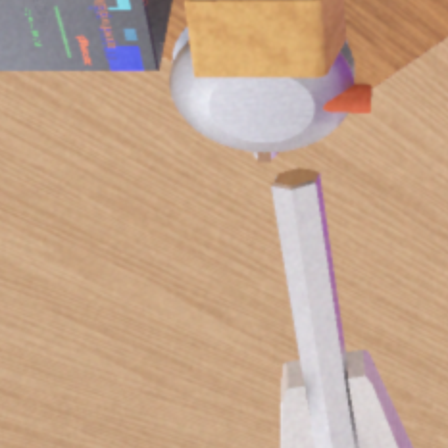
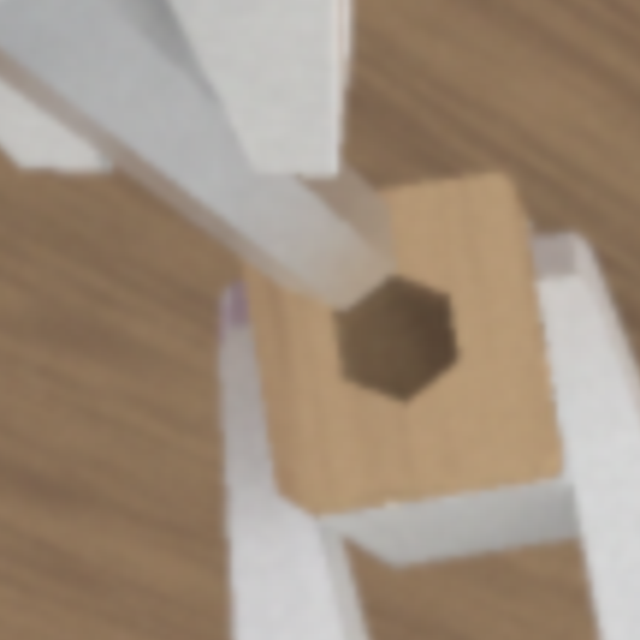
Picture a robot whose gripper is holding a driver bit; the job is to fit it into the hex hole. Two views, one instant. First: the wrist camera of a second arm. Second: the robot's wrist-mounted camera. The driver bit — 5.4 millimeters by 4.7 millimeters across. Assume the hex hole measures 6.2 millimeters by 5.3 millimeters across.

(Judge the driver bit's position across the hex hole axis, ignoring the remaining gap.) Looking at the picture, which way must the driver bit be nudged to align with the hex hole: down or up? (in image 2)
Down
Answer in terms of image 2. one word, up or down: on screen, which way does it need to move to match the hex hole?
down
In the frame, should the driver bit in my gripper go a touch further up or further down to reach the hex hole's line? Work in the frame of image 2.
down
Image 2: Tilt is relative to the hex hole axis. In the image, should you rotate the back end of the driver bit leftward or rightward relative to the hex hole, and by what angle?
Rightward, 3°
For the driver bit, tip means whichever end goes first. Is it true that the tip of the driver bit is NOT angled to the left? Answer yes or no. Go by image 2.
yes
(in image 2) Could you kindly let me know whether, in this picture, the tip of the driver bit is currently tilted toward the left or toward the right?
The tip is tilted toward the right.
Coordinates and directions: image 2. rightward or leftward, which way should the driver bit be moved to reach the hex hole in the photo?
rightward
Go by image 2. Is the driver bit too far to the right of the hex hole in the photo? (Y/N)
N
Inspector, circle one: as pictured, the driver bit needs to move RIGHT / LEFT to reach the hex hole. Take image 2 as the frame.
Right
